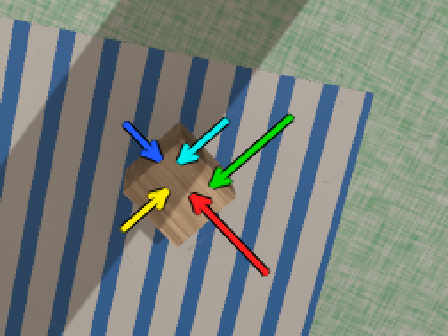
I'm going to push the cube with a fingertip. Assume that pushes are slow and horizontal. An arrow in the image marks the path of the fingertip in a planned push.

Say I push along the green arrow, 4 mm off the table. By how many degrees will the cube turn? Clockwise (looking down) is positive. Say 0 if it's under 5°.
30
